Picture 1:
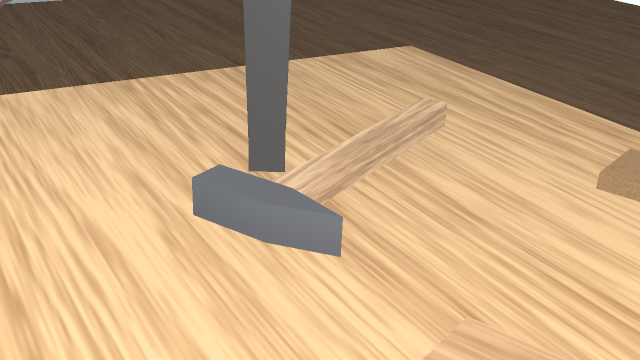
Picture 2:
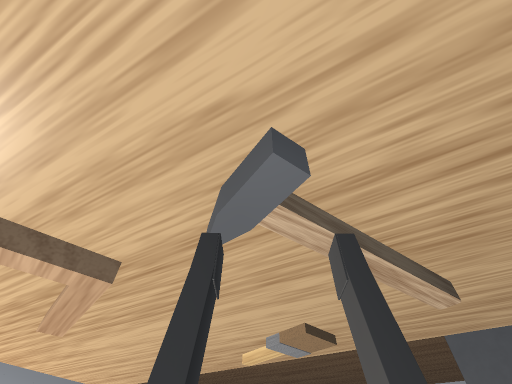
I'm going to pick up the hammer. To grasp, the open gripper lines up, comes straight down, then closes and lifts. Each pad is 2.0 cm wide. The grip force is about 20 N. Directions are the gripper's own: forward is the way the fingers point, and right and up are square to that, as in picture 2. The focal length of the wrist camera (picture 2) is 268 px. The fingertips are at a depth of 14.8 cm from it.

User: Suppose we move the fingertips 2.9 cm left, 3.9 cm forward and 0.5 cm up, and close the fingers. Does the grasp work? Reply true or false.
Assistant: false

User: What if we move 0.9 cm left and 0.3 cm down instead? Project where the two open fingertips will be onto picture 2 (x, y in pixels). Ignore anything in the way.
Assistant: (206, 246) and (313, 247)

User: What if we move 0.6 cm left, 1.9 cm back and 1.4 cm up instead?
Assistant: (203, 258) and (332, 259)

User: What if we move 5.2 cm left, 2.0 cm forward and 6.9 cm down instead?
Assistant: (166, 276) and (243, 276)

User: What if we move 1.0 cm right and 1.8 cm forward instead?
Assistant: (241, 219) and (341, 219)

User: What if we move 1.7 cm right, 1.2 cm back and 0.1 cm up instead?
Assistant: (251, 261) and (368, 262)

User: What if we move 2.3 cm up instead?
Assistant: (218, 215) and (340, 215)

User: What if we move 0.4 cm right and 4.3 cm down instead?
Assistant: (234, 283) and (325, 283)
